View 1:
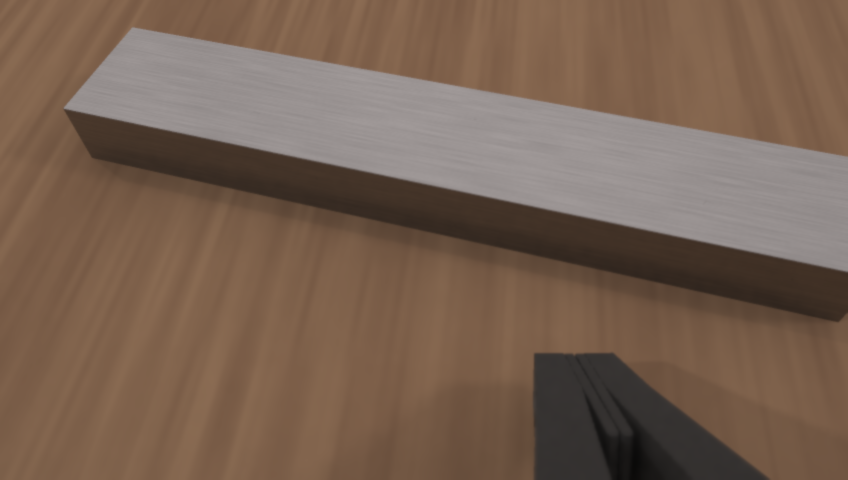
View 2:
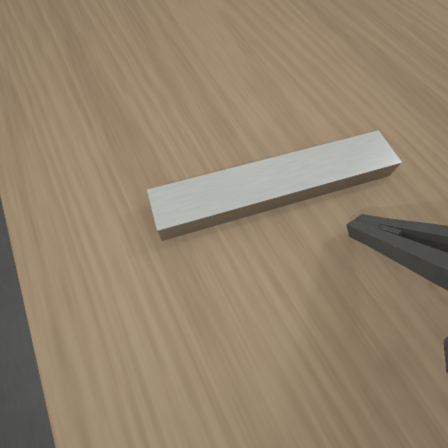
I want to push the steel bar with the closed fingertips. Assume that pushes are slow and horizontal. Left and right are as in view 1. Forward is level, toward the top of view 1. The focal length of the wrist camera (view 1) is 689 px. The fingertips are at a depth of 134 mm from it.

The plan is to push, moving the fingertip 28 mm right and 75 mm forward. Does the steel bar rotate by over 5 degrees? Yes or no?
Yes

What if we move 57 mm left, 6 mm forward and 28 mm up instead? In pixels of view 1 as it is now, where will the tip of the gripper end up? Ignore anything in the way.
[253, 275]
